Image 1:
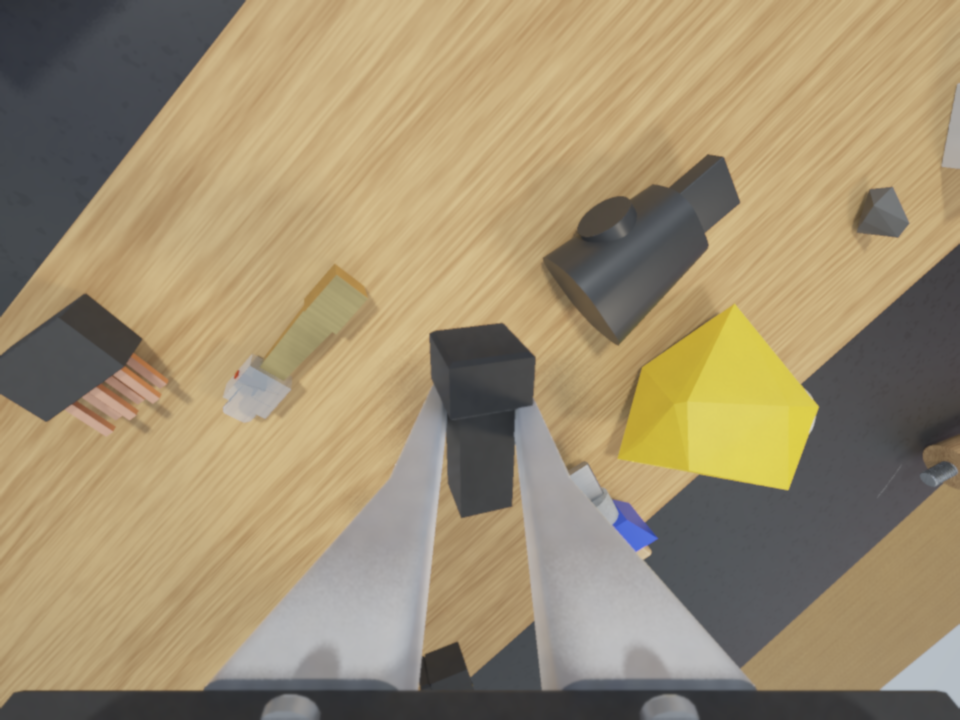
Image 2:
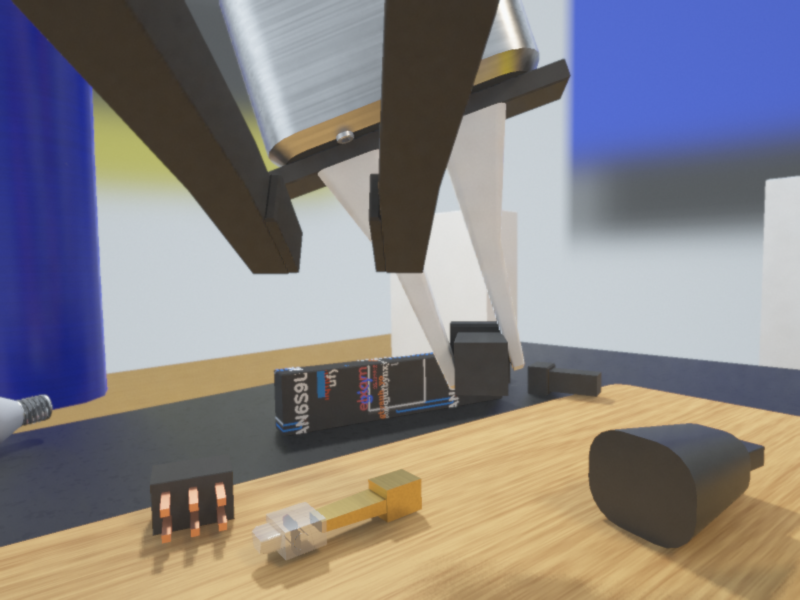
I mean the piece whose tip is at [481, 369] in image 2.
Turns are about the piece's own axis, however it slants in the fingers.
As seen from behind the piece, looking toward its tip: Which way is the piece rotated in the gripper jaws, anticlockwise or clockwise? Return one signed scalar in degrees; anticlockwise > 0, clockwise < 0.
18

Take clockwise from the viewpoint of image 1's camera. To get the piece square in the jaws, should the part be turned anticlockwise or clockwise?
clockwise

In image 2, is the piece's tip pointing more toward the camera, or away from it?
toward

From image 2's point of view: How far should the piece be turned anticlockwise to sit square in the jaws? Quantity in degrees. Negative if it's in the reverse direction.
18
